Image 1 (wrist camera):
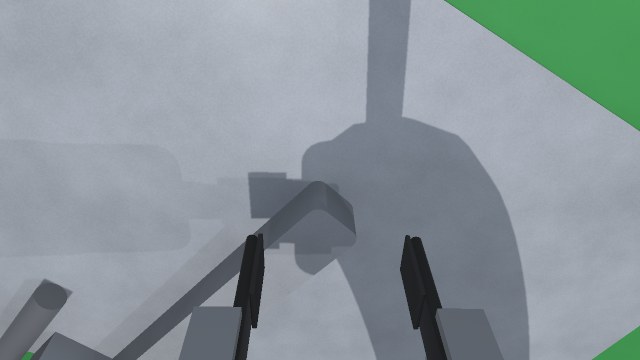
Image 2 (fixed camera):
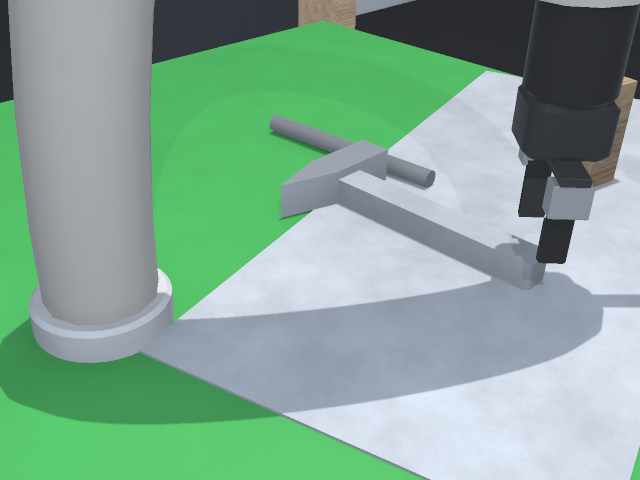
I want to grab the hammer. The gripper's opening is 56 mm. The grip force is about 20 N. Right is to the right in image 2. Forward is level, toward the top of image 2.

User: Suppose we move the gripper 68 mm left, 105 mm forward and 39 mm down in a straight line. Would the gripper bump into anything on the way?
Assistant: Yes.
